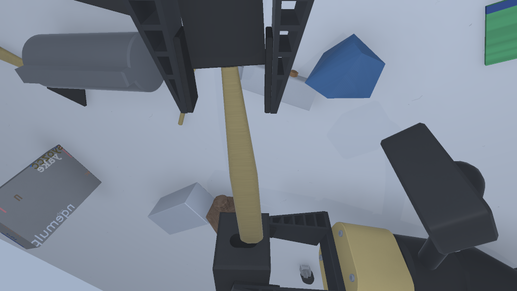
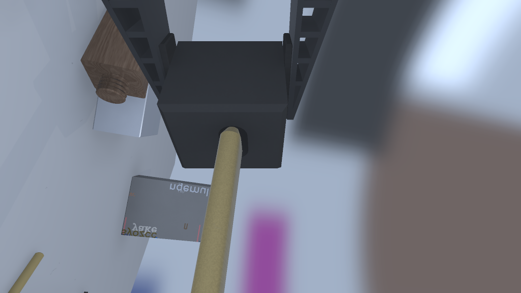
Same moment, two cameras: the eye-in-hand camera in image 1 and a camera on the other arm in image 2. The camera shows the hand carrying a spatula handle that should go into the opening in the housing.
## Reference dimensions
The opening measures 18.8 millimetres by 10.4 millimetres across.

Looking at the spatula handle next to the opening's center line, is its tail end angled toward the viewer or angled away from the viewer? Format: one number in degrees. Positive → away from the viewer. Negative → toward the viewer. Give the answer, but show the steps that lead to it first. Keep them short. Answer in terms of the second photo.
If it were straight, the spatula handle would be seen about 50° from end-on
It's seen about 56° from end-on
Its tail end leans 56 - 50 = 6° away from the viewer, so its leading end points toward the viewer
So: 6
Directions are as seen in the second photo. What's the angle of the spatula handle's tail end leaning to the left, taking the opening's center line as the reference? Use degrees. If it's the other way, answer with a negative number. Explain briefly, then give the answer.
Leading end at (233, 134)
30 mm back along its center line: (220, 217)
If it were straight, that would be at (226, 214)
The difference has a component of 6.4 px to the left
At about 3.48 px/mm, that's 6.4 / 3.48 = 1.8 mm
Its tail end leans asin(1.8 / 30) = 3° that way, so its leading end points to the right
So: 3
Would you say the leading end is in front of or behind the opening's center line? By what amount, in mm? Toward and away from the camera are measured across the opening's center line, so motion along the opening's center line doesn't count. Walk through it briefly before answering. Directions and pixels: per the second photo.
The second photo: leading end at (233, 134), opening at (233, 143)
The first photo: leading end at (252, 240), opening at (243, 240)
Let g be the gap along the axis, d the offset away from the second photo's camera, and s the offset to the right in the second photo
s ≈ -0.5 mm
In the second photo it looks -3.0 mm out along the axis: 0.78 g + 0.62 d = -3.0
In the first photo it looks 5.7 mm across the axis (right is positive): -0.99 d - 0.17 s = 5.7
Solving: g = 0.7 mm, d = -5.7 mm
So: 5.7 mm in front
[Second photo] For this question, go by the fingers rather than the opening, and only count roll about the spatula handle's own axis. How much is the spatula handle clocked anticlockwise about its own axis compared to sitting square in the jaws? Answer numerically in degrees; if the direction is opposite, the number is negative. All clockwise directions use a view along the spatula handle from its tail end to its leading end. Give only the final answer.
0
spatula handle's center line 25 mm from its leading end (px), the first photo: (249, 216)
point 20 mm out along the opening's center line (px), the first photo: (243, 223)
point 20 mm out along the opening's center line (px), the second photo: (230, 190)
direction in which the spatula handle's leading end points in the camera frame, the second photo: [0.07, -0.84, 0.53]
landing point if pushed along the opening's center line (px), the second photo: (233, 133)
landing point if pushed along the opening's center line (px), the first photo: (252, 241)
